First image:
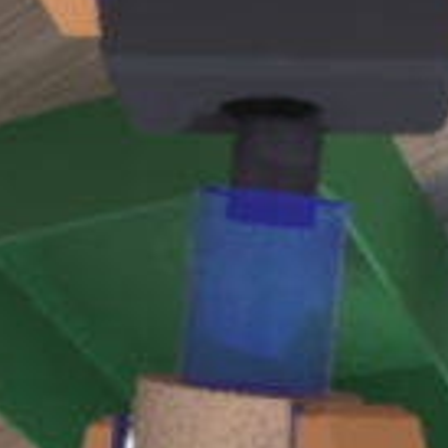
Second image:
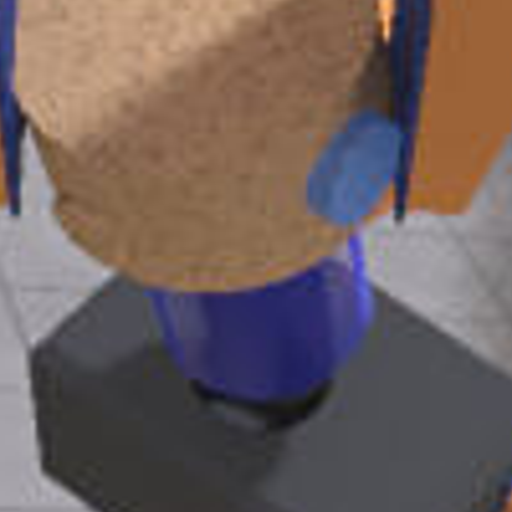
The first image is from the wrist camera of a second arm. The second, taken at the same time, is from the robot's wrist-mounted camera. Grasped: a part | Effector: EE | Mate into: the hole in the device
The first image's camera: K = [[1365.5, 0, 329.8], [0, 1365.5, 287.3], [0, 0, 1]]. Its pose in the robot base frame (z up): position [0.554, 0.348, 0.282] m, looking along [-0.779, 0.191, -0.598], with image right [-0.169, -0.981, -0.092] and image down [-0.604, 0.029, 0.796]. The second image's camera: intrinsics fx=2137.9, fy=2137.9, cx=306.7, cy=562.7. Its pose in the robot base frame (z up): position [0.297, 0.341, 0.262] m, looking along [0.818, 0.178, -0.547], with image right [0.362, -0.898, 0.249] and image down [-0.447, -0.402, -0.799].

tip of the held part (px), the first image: [280, 123]
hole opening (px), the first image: [269, 111]
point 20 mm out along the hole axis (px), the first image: [268, 290]
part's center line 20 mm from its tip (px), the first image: [260, 304]
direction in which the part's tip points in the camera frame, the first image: [0.11, -0.99, 0.01]
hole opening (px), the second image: [261, 372]
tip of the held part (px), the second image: [281, 362]
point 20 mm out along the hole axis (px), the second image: [269, 221]
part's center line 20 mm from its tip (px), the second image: [243, 221]
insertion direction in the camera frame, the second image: [-0.05, 0.49, 0.87]
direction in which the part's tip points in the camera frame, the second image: [0.13, 0.44, 0.89]
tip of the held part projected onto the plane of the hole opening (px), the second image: [280, 373]
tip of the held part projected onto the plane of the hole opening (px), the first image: [280, 109]

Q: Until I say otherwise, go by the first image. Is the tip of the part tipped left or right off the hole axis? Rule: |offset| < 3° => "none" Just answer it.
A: right

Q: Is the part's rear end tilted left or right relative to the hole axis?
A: left

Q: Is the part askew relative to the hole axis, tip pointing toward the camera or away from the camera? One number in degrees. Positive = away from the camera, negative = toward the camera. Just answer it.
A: -9

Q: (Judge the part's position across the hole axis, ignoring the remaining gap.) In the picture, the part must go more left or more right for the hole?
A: More left

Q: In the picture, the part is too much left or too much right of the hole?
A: Too much right

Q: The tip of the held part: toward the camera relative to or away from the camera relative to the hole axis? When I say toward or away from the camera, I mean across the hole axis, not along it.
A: toward

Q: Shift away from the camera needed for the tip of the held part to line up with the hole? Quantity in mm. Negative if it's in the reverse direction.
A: 0.9
